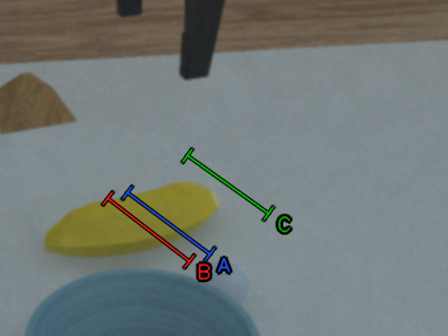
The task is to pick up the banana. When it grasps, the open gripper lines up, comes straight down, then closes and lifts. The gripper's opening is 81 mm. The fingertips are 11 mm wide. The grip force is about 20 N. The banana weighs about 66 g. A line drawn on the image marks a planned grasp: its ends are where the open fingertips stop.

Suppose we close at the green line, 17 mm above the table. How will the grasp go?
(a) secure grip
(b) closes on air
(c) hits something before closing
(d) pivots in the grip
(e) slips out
b
